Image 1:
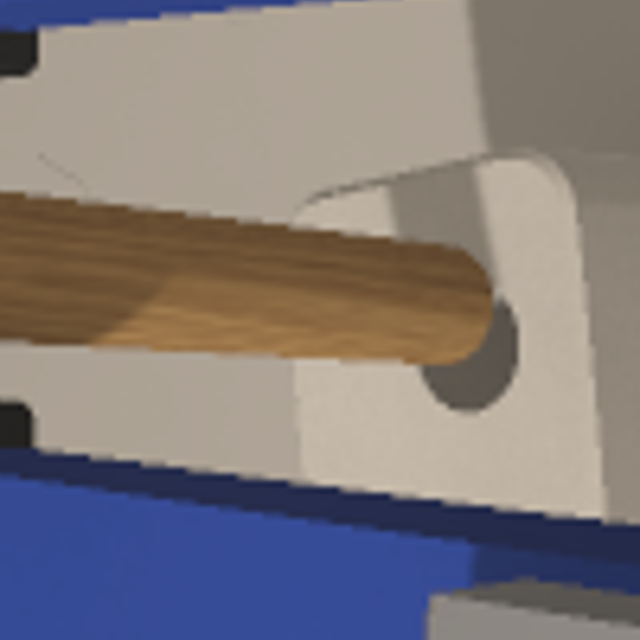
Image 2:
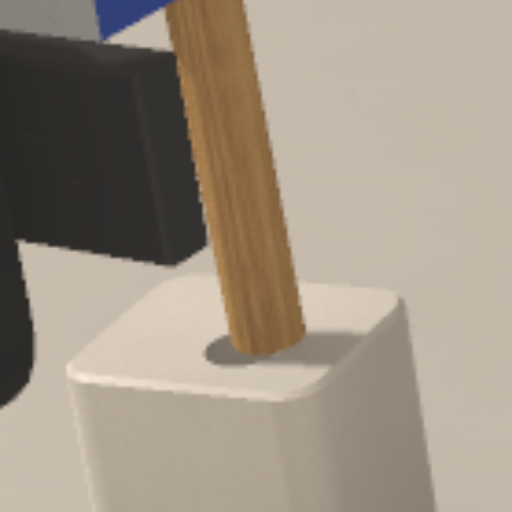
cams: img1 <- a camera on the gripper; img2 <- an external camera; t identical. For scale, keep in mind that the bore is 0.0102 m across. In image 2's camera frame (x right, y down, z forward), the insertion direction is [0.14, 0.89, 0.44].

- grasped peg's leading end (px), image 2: (268, 335)
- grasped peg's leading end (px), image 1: (443, 305)
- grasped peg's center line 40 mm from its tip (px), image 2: (210, 38)
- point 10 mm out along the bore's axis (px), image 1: (382, 348)
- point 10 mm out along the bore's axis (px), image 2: (232, 272)
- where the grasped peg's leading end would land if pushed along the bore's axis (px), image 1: (457, 305)

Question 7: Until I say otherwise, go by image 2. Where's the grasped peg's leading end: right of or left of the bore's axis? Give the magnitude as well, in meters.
right, 0.0029 m

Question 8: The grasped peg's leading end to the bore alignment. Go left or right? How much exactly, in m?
left, 0.0029 m

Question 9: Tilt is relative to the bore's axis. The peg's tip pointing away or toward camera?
away
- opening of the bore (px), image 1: (466, 345)
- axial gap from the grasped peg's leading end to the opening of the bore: 0.0017 m
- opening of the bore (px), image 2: (245, 347)
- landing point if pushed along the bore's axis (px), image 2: (270, 347)

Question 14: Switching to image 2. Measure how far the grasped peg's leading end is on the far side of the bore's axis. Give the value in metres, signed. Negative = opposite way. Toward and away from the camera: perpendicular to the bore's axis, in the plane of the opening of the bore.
-0.0013

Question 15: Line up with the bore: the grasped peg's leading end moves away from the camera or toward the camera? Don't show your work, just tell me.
away
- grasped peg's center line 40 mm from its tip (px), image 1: (89, 274)
